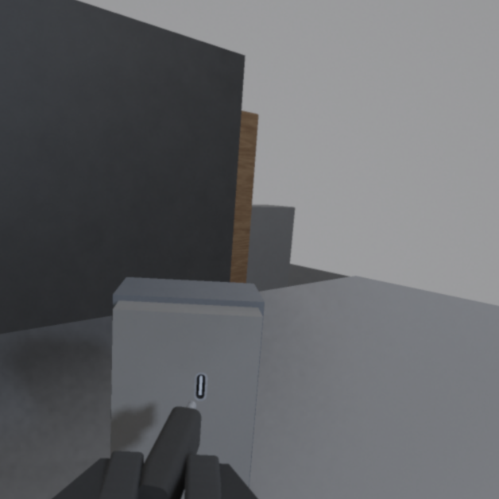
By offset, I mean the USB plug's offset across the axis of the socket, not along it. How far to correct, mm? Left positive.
-2.7 mm

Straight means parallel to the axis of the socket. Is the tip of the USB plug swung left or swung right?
It's swung right.

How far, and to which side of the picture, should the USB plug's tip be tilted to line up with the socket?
11° to the left
